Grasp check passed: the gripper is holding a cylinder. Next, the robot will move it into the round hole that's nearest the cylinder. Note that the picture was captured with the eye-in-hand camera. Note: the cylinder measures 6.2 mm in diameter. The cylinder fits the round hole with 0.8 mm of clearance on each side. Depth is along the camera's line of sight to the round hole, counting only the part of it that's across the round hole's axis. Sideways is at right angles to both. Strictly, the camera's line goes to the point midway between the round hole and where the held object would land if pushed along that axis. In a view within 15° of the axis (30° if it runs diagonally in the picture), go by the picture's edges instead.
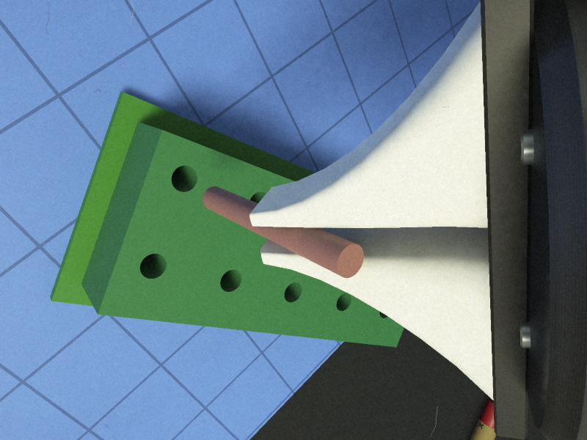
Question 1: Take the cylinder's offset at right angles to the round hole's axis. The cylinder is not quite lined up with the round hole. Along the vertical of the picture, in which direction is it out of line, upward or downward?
Downward

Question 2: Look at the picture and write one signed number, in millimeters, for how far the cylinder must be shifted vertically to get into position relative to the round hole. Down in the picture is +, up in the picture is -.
-1 mm

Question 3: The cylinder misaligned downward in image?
Yes

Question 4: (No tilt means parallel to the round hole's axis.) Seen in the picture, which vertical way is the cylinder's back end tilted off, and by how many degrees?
Up, 2°

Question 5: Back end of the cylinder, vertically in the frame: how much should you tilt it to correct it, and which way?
2°, down

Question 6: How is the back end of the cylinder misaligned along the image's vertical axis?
Tilted up
